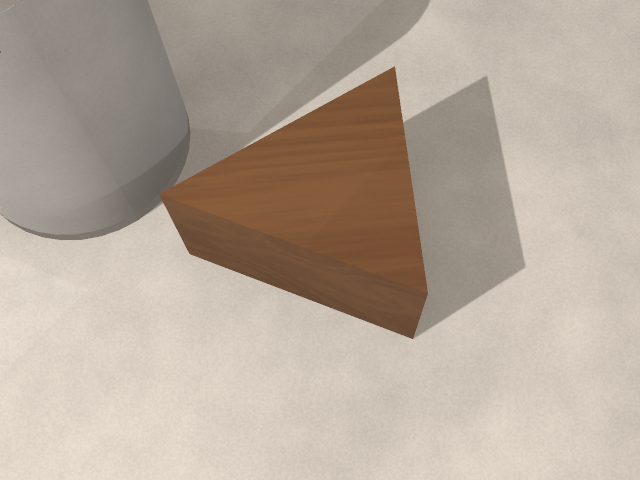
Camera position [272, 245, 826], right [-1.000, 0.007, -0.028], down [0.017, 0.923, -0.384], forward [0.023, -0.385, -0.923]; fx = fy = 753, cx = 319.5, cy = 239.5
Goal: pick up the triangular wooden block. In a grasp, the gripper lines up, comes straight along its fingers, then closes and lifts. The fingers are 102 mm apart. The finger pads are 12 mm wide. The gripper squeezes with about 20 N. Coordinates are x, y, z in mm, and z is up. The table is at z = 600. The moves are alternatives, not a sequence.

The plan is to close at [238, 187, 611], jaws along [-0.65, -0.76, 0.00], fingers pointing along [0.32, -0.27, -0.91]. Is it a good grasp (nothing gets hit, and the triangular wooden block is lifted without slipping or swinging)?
No

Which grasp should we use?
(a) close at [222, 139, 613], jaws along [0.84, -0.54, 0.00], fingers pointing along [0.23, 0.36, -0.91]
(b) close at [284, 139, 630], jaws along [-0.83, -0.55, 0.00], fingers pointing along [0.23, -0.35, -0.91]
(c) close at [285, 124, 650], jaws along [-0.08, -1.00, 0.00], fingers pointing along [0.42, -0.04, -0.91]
(b)
